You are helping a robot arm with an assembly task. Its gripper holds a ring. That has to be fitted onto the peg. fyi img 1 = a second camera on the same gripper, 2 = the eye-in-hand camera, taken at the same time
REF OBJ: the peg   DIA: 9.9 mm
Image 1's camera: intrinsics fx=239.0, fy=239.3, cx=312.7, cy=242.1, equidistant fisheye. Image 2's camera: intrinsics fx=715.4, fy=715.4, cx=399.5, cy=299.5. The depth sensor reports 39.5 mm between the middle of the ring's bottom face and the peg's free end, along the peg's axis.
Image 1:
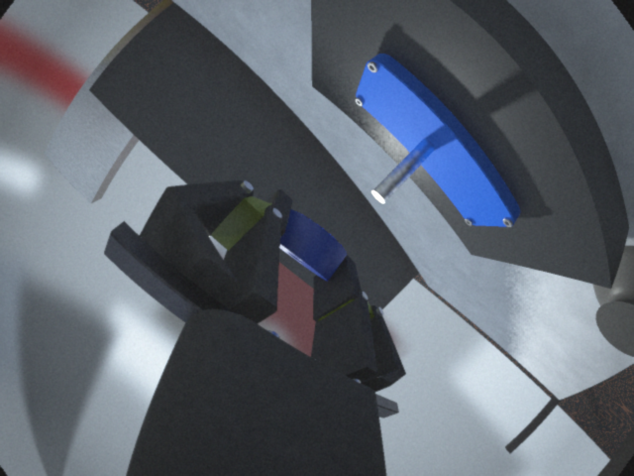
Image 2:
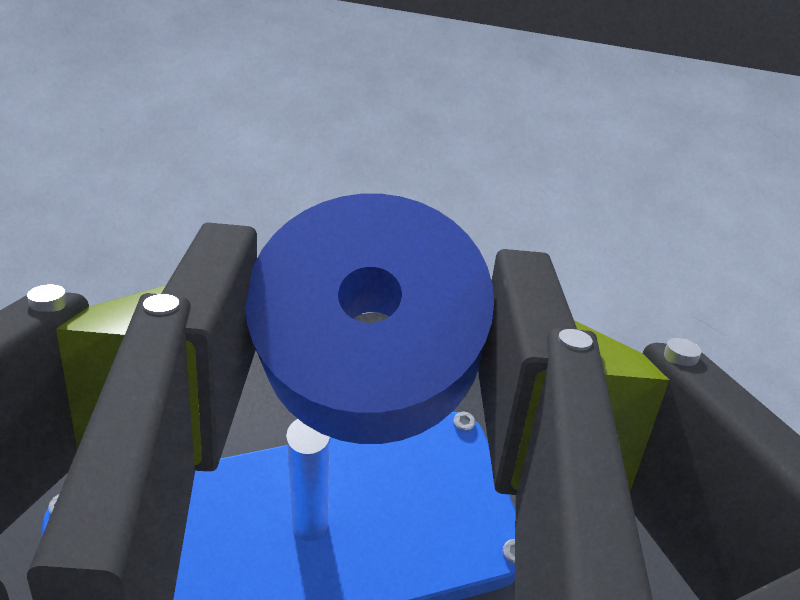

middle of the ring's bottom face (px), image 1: (314, 232)
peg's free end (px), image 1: (378, 197)
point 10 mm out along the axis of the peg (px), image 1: (366, 209)
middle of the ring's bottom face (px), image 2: (372, 337)
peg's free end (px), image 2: (308, 434)
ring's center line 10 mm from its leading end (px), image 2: (371, 313)
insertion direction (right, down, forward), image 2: [-0.09, 0.66, 0.75]
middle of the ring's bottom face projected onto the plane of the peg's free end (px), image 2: (362, 443)
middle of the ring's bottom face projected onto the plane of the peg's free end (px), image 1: (365, 180)
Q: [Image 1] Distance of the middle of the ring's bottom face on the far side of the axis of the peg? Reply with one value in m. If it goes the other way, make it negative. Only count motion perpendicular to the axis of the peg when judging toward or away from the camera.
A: -0.0060
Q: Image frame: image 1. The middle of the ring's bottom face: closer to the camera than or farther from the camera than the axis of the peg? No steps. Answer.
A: closer
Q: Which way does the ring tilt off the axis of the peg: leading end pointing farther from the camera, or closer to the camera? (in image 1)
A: farther
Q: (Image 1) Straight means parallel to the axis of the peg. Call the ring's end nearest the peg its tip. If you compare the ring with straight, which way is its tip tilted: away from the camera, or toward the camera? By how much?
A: Away from the camera, 11 degrees
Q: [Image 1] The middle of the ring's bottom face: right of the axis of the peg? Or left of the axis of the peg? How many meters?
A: 0.0112 m left
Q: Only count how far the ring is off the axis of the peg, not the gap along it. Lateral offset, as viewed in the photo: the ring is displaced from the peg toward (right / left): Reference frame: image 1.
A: Left
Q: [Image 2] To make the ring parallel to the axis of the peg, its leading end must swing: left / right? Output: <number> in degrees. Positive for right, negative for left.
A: -5
